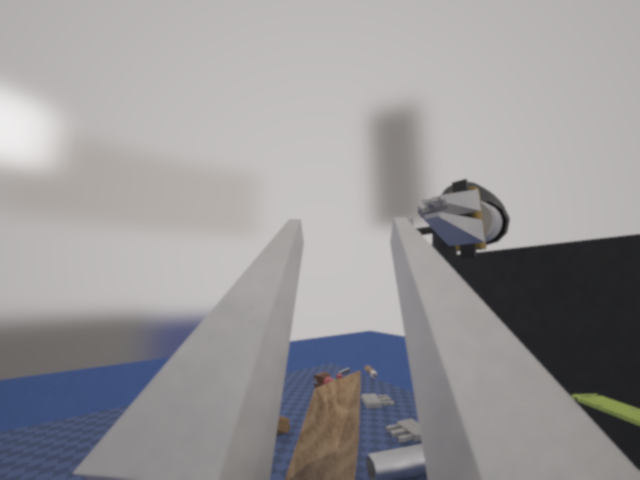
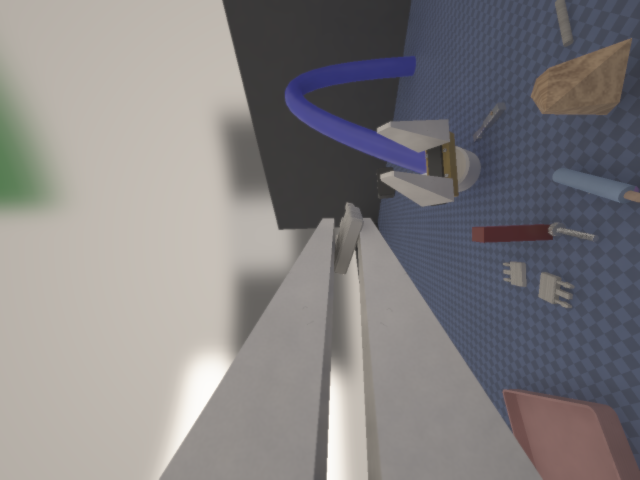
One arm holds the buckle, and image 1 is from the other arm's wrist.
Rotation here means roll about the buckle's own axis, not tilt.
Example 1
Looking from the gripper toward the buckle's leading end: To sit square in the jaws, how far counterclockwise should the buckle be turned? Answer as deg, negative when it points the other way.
17.2
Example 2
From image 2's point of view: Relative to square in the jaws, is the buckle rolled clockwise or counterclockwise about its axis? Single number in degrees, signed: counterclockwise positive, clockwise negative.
-17.2
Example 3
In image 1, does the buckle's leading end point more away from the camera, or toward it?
Toward
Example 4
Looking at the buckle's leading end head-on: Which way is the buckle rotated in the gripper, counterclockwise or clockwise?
Counterclockwise
